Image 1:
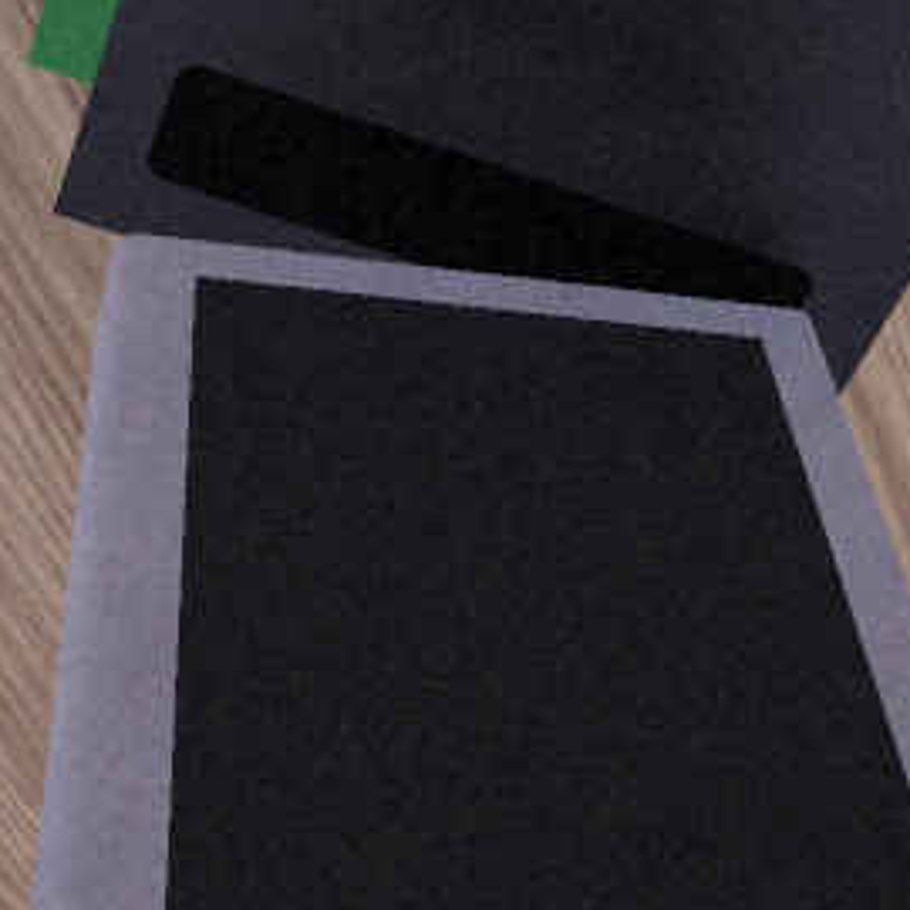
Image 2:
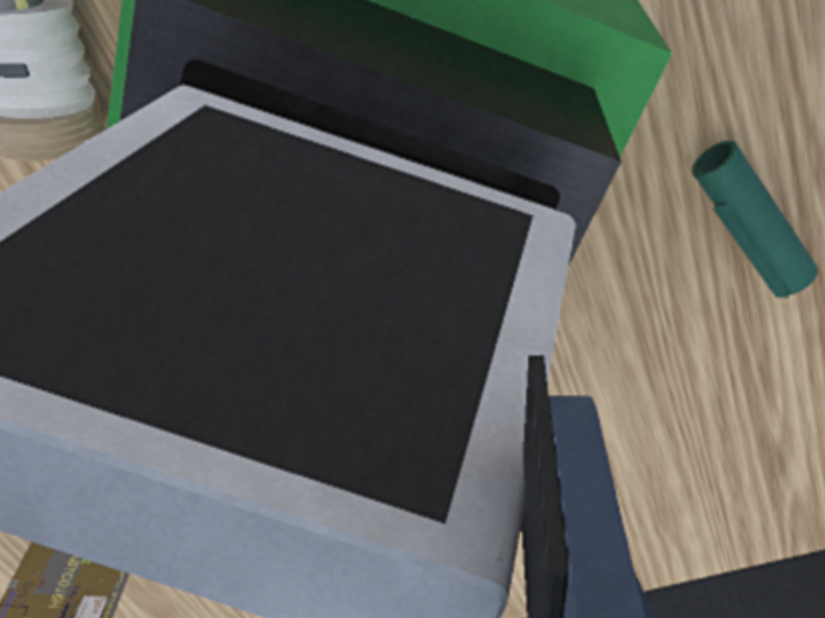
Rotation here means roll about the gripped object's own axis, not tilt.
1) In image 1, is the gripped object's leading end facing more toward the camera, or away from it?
away
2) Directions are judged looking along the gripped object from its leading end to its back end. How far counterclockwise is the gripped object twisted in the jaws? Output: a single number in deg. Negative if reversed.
16
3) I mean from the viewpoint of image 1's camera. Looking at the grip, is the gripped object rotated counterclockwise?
no
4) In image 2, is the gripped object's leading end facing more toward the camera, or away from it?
away
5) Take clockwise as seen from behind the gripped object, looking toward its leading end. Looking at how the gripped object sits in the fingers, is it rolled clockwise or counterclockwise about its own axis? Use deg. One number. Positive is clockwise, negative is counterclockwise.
16
